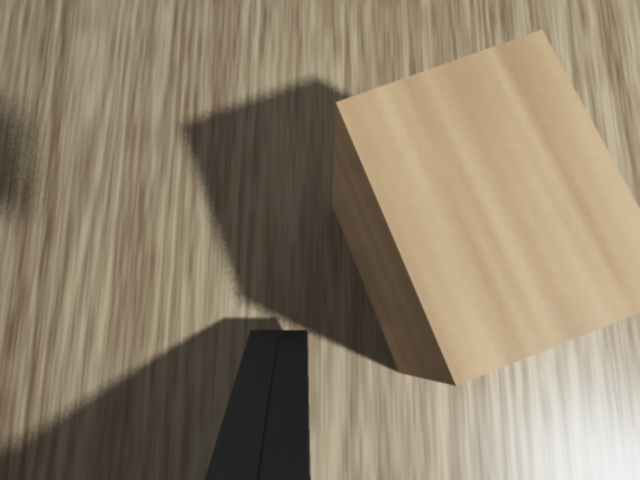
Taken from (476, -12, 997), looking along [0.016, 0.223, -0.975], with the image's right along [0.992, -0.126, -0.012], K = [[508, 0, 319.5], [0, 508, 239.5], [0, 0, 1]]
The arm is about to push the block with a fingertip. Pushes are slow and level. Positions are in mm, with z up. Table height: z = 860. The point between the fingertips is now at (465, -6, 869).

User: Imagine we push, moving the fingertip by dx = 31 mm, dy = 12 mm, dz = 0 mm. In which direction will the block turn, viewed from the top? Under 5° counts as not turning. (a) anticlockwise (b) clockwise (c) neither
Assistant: c

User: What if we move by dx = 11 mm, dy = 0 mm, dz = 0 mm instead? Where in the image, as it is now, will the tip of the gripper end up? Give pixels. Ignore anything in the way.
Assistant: (323, 331)

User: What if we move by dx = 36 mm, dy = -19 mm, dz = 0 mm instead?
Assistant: (436, 397)
